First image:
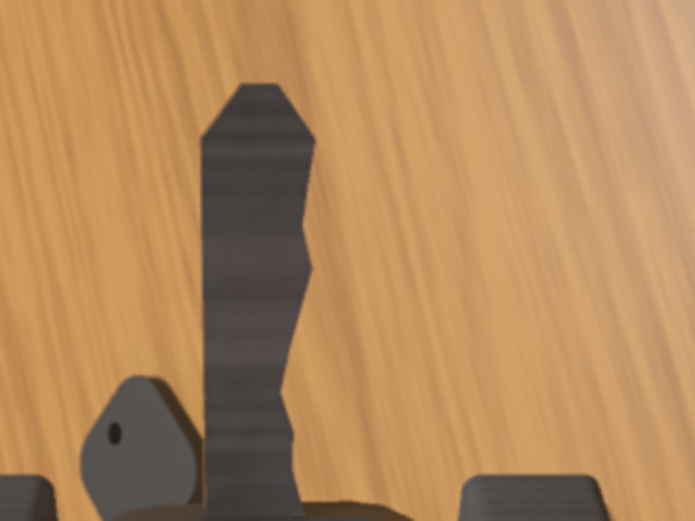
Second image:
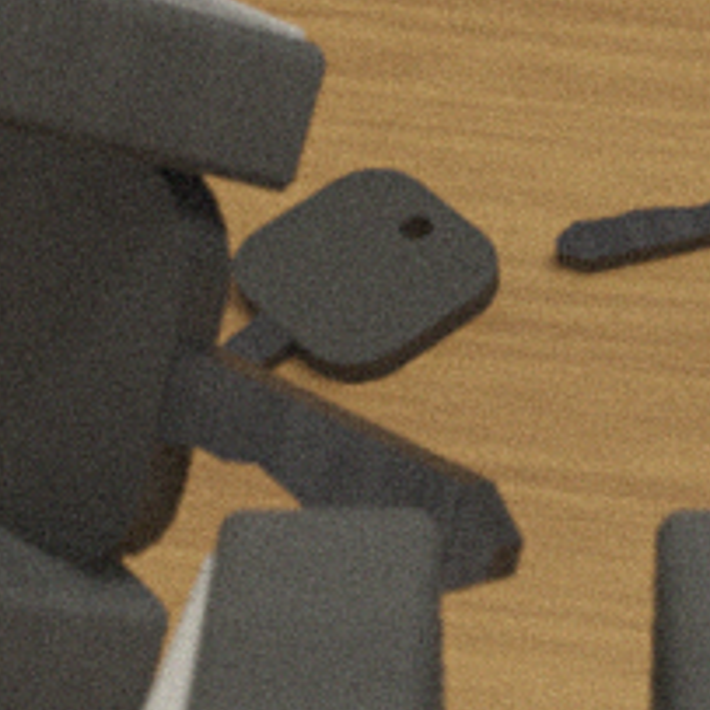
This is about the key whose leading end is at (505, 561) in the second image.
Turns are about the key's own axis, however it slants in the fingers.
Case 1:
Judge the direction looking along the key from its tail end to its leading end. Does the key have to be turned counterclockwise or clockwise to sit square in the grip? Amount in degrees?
4° counterclockwise
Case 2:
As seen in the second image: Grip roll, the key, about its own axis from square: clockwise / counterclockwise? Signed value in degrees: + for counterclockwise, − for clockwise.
4
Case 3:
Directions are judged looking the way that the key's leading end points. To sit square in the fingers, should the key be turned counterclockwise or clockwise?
counterclockwise
